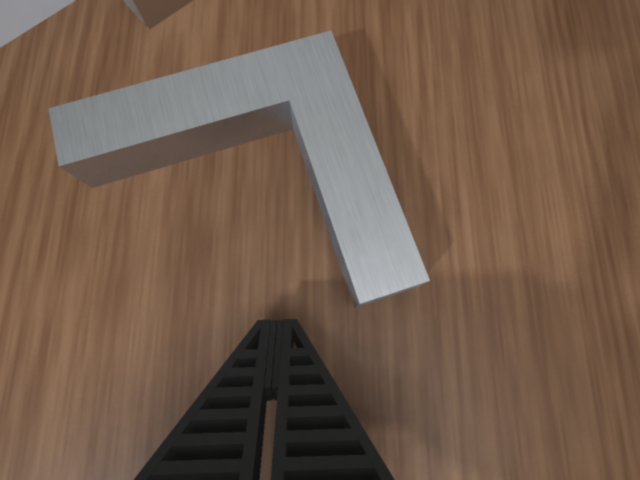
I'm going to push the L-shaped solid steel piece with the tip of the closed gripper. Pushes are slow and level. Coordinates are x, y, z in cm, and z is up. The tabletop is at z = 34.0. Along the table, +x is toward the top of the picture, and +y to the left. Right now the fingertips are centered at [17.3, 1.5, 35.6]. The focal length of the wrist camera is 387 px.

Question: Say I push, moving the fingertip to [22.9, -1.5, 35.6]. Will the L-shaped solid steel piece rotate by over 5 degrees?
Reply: Yes.

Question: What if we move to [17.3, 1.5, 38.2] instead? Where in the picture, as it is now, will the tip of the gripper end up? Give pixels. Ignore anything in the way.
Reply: [268, 325]

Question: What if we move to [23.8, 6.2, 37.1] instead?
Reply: [144, 137]
